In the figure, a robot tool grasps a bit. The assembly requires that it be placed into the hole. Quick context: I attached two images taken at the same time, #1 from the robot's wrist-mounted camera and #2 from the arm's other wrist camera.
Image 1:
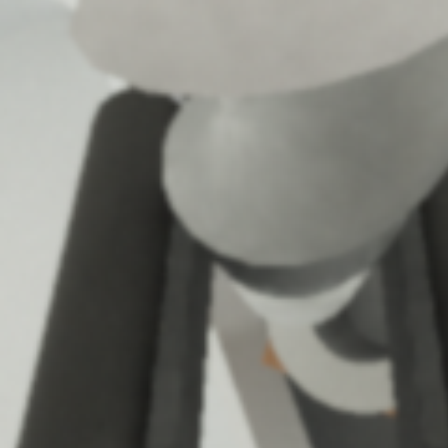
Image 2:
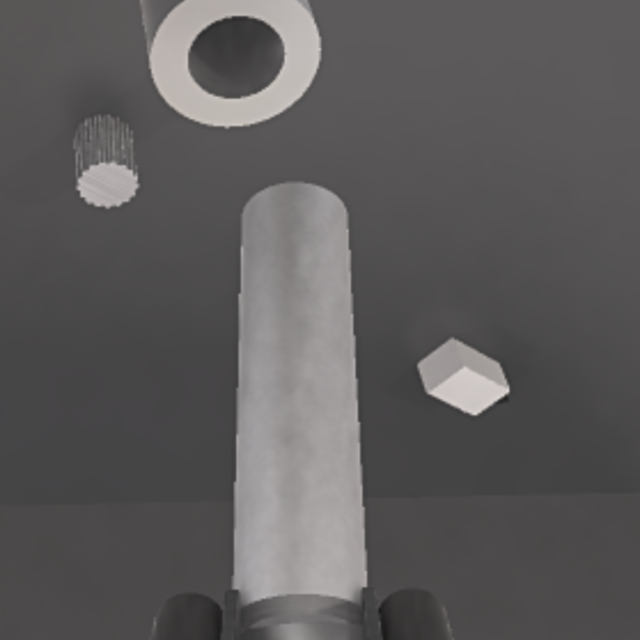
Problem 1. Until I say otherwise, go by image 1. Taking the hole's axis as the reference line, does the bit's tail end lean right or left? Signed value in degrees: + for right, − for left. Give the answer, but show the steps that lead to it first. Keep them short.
Leading end at [297, 257]
50 mm back along its center line: [296, 189]
If it were straight, that would be at [117, 272]
The difference has a component of 172.6 px right
At about 20.51 px/mm, that's 172.6 / 20.51 = 8.4 mm
Its tail end leans asin(8.4 / 50) = 10° that way, so its leading end points left
Final answer: 10

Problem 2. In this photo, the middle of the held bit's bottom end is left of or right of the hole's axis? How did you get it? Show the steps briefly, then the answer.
Leading end at [297, 257], hole at [363, 301]
Gap along the axis ≈ 19.7 mm
Pushed straight in, it lands at [334, 253]
Its miss has a component of 29.0 px left
Scale that way ≈ 11.07 px/mm
Offset = 29.0 / 11.07 = 2.6 mm
Final answer: left

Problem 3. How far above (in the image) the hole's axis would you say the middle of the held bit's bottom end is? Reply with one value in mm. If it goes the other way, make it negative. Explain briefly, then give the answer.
Leading end at [297, 257], hole at [363, 301]
Gap along the axis ≈ 19.7 mm
Pushed straight in, it lands at [334, 253]
Its miss has a component of 47.7 px up in the image
Scale that way ≈ 11.96 px/mm
Offset = 47.7 / 11.96 = 4.0 mm
Final answer: 4.0

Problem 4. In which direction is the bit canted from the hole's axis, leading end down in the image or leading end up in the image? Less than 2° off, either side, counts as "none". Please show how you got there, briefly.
Leading end at [297, 257]
50 mm back along its center line: [296, 189]
If it were straight, that would be at [117, 272]
The difference has a component of 83.8 px up in the image
At about 22.27 px/mm, that's 83.8 / 22.27 = 3.8 mm
Its tail end leans asin(3.8 / 50) = 4° that way, so its leading end points down in the image
Final answer: down

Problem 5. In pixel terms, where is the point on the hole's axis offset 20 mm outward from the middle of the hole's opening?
[329, 312]

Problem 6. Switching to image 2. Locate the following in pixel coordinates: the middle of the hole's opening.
[236, 58]

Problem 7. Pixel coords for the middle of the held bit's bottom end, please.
[294, 211]

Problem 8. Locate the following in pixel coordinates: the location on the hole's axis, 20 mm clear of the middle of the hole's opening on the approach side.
[268, 185]

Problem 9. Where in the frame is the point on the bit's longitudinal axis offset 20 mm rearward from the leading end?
[297, 385]

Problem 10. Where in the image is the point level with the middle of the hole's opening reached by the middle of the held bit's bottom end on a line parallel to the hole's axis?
[261, 87]
